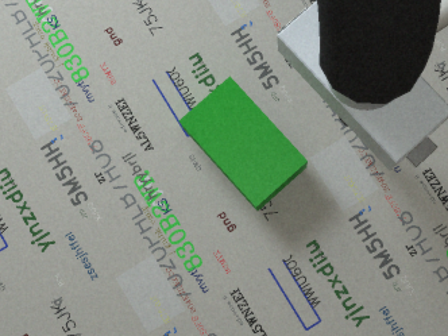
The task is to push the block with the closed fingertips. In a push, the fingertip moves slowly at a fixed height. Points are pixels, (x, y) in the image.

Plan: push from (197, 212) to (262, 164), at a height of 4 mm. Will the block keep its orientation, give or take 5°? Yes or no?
No
